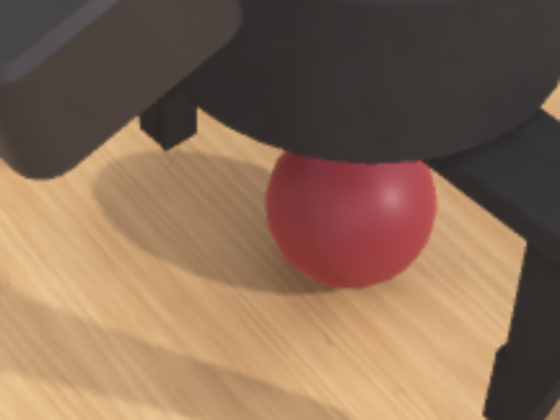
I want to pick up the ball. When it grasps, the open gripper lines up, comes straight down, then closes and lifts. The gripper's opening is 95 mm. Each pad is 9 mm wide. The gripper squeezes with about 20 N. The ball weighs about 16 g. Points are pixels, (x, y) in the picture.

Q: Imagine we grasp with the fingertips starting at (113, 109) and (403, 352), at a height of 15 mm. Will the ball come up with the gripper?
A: No
